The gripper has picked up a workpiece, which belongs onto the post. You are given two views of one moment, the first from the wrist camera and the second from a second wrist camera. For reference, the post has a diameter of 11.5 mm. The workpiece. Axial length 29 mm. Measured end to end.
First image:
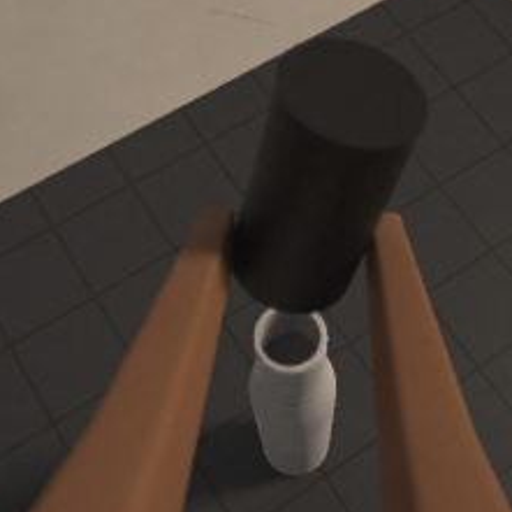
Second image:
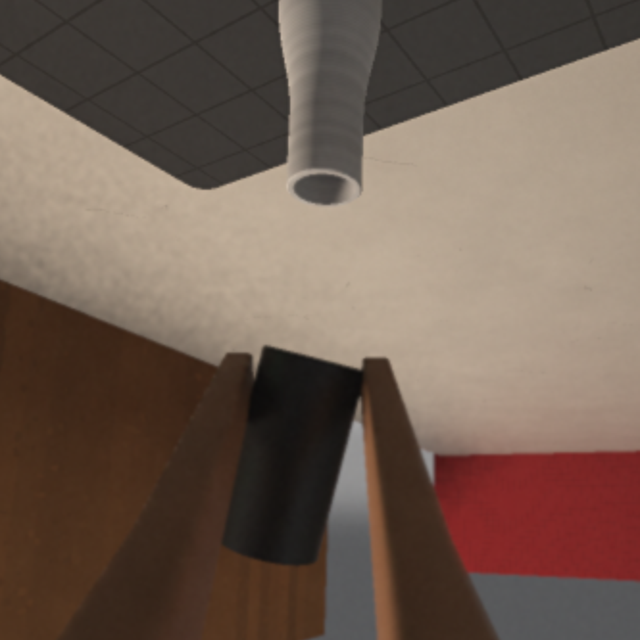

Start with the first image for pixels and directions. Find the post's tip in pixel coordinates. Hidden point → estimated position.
(290, 336)
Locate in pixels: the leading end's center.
(291, 263)
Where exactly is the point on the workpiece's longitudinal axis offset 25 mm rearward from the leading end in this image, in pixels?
(343, 118)
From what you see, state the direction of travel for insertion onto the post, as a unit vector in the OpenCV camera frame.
[-0.05, 0.40, 0.92]
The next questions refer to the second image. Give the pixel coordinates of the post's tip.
(324, 189)
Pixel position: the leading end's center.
(315, 357)
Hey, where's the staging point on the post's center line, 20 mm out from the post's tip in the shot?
(320, 314)
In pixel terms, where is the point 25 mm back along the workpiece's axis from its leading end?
(273, 521)
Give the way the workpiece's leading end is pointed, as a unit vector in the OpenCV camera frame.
[0.25, -0.97, -0.04]
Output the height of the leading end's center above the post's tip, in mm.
26.3 mm
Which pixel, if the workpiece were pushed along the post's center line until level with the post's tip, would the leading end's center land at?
(320, 193)
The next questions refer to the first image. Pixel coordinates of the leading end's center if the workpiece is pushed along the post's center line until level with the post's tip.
(293, 330)
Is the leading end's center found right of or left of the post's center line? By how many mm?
Right, 0.6 mm
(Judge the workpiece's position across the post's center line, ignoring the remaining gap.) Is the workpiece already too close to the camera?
No
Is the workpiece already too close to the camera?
No
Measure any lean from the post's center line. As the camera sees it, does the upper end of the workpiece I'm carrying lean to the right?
Yes
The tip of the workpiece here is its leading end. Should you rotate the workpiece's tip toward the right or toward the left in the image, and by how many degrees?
Toward the right, 14°
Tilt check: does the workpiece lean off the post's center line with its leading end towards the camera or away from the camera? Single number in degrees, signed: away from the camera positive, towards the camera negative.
-13
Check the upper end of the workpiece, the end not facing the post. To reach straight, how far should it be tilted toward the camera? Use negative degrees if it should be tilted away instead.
13°
